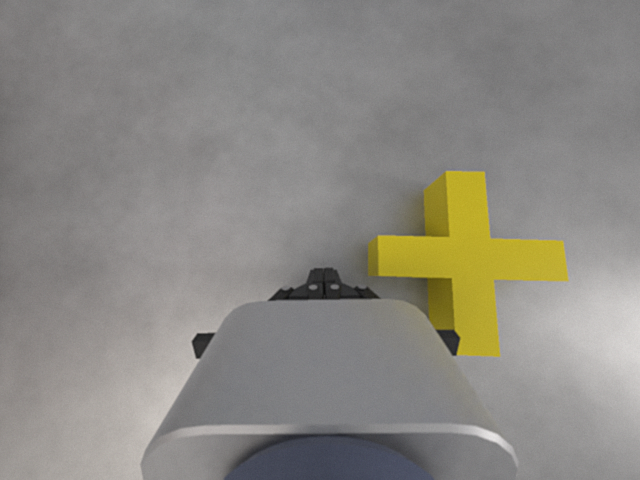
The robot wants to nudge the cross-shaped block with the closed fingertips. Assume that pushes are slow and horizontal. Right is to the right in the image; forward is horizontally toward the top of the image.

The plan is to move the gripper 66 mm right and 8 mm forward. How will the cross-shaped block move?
It slides along with almost no turn.

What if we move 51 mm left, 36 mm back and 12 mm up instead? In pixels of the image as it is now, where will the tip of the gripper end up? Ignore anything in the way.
[238, 338]
